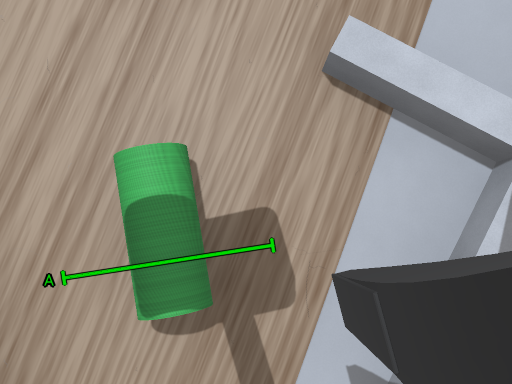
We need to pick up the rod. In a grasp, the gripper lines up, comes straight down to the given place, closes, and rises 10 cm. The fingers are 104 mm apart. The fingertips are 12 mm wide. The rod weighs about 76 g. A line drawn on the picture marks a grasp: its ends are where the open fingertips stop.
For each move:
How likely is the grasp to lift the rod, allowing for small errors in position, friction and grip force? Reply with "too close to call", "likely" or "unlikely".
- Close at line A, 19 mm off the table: likely
